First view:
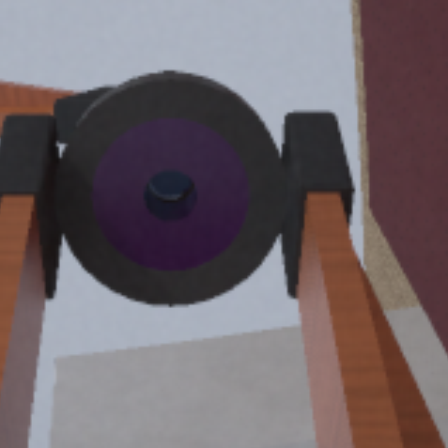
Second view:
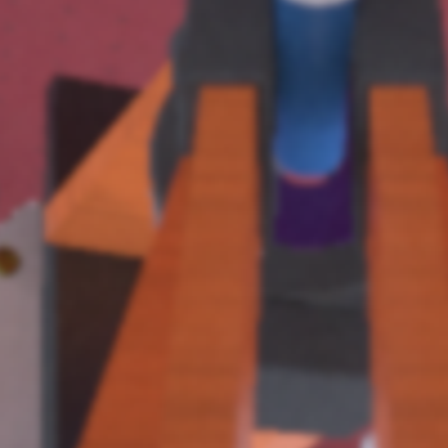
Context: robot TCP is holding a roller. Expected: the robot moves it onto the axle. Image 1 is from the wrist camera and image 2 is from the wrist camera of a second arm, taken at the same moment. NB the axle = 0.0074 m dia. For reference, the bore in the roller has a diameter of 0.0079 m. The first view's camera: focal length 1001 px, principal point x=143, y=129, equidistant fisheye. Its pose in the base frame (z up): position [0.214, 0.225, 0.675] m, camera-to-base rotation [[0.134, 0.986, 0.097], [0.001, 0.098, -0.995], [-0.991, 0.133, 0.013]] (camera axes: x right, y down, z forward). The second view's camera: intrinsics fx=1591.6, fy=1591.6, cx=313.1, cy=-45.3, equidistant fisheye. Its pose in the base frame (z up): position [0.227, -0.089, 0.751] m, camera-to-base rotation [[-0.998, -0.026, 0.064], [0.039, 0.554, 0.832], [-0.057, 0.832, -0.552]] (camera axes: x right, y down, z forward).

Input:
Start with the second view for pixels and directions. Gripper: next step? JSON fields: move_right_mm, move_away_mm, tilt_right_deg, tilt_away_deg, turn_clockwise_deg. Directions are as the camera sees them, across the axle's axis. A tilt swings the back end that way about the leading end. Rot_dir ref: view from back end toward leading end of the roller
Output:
{"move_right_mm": 0.2, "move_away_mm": -0.1, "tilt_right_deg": 0, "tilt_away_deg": 0, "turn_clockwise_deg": 0}
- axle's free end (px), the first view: x=170, y=177
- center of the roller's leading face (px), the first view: x=170, y=179
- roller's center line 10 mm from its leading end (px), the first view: x=170, y=193
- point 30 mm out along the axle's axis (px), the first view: x=170, y=225
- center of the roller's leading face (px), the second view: x=307, y=151
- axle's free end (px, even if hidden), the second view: x=308, y=150
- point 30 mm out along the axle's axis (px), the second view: x=303, y=263
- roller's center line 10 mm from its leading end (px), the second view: x=305, y=193
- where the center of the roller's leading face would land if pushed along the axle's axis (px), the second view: x=307, y=149
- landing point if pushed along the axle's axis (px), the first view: x=170, y=178
